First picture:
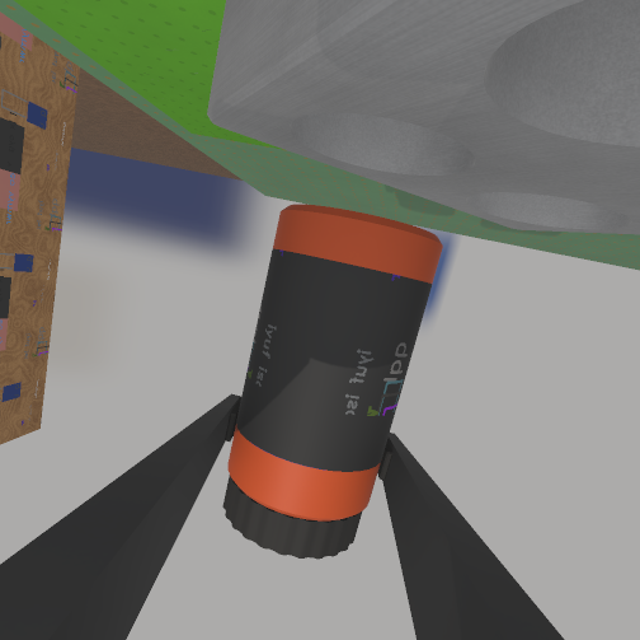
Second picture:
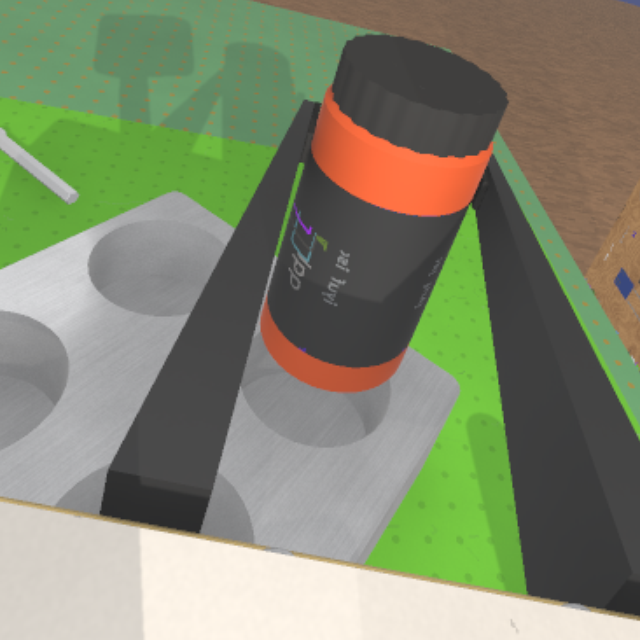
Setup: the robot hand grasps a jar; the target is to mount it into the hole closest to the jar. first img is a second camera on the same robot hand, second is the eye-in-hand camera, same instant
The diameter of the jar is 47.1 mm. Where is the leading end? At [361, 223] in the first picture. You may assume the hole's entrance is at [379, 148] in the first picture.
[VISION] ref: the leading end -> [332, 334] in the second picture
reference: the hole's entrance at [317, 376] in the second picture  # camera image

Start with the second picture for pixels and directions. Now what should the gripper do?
It's lined up and straight, so guide it straight in.
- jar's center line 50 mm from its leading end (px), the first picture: [321, 387]
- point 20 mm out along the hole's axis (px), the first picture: [360, 221]
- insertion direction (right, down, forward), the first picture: [0.22, -0.95, -0.22]
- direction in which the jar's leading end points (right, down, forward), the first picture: [0.21, -0.95, -0.22]
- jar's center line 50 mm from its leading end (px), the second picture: [377, 210]
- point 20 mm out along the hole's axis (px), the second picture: [332, 333]
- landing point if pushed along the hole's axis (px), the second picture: [316, 378]
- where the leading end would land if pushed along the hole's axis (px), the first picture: [380, 148]
